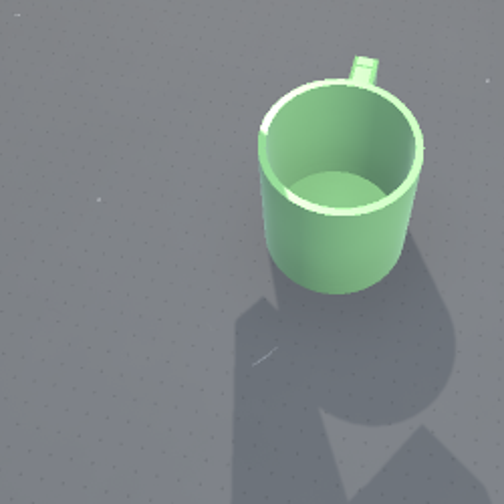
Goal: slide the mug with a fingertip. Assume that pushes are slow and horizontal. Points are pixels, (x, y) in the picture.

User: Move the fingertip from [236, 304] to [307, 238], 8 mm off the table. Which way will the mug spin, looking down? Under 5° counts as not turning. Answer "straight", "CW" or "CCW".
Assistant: straight
